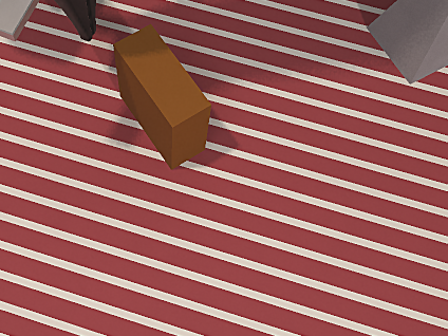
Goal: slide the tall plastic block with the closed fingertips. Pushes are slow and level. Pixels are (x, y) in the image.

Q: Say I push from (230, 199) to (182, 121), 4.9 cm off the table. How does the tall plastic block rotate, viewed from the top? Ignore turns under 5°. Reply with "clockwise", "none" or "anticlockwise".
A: none
